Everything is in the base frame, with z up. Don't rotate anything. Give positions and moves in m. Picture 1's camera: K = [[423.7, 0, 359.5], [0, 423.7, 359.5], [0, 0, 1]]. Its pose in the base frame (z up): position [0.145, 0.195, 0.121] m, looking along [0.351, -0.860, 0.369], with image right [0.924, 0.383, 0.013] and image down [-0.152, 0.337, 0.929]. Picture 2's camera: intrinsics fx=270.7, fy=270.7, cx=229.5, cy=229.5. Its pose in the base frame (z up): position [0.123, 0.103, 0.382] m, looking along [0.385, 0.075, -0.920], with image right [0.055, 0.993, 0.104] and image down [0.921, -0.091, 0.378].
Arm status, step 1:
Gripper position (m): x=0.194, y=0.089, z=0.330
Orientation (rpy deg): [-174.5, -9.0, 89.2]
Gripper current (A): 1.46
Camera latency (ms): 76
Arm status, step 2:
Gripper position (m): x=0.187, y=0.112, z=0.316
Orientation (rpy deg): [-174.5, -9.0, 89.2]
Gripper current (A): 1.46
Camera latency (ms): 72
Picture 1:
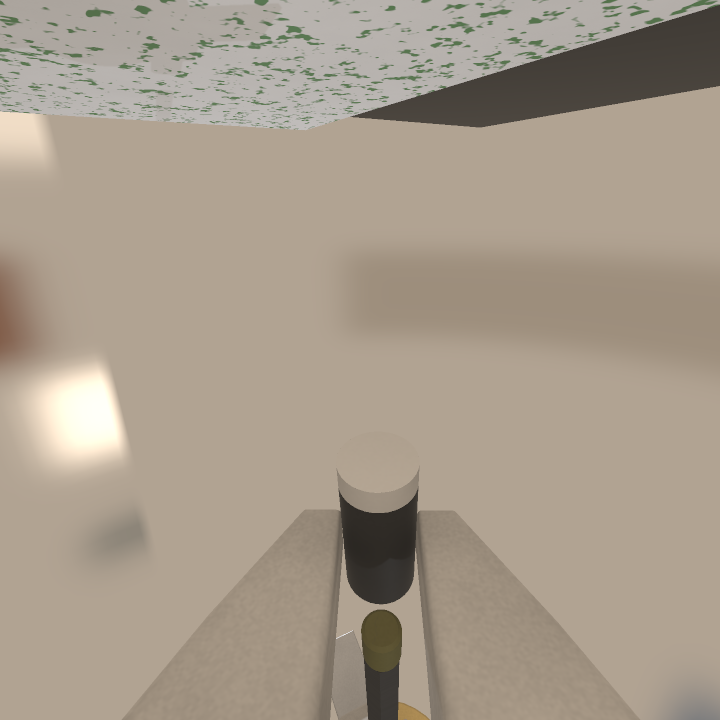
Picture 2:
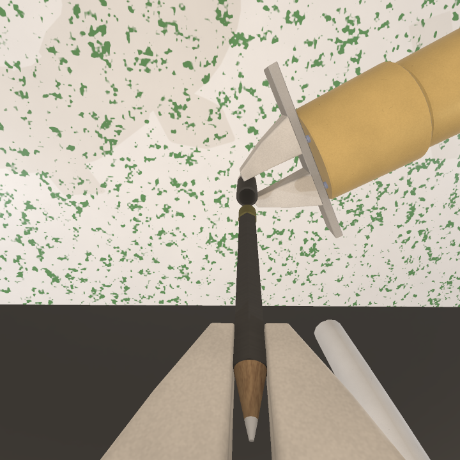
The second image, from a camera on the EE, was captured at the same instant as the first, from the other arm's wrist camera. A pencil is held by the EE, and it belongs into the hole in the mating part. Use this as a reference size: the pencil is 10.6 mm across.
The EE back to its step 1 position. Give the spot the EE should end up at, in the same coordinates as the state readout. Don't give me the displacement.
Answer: x=0.194, y=0.089, z=0.330
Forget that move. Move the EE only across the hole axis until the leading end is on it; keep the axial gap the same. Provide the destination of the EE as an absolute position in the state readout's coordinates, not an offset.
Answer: x=0.187, y=0.112, z=0.316
